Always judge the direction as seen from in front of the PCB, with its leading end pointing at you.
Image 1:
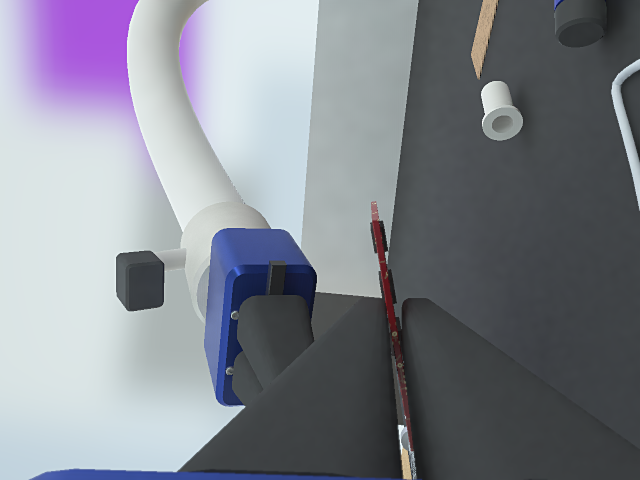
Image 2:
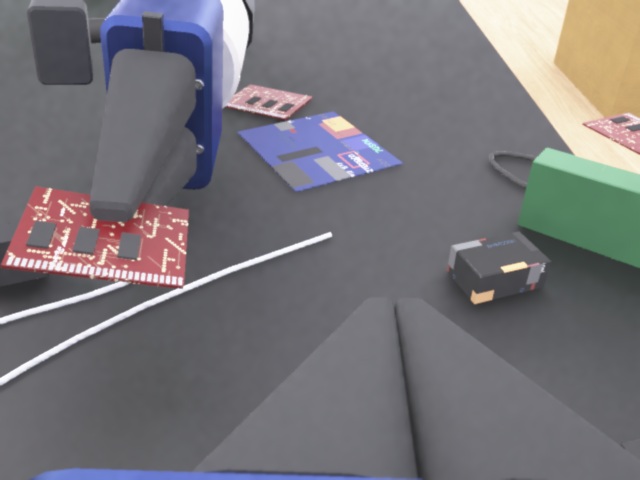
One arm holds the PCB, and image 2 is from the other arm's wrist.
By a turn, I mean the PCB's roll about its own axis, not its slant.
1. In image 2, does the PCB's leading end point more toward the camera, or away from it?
Toward
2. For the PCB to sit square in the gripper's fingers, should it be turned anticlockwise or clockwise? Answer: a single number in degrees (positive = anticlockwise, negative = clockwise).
10
